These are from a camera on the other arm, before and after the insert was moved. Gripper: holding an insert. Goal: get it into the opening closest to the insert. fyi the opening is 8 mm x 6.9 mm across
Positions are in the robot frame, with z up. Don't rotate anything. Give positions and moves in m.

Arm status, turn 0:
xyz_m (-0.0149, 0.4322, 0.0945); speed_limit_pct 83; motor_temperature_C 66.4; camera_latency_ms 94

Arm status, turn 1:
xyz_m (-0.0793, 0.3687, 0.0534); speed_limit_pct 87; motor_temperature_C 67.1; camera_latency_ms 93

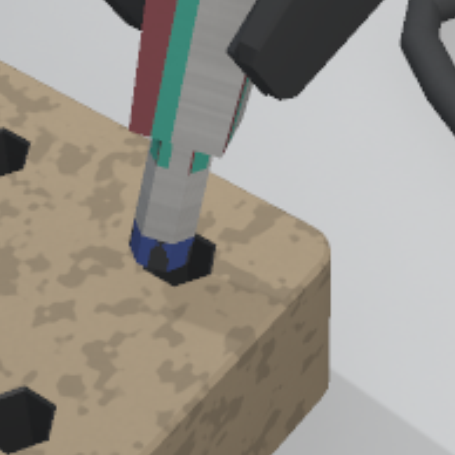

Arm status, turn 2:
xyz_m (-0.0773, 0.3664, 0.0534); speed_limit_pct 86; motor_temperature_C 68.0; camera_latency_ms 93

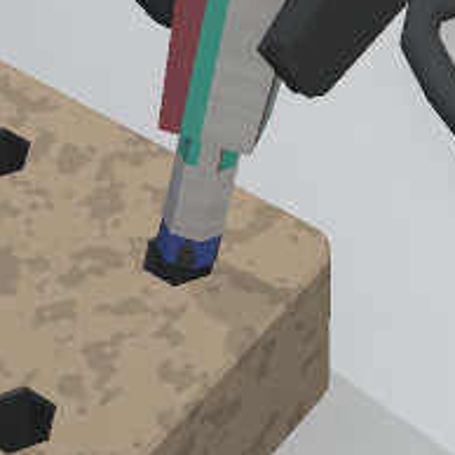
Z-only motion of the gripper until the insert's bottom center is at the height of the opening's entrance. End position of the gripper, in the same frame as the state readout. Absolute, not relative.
(-0.0773, 0.3664, 0.0502)
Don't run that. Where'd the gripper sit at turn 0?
(-0.0149, 0.4322, 0.0945)
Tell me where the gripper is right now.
(-0.0773, 0.3664, 0.0534)
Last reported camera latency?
93 ms
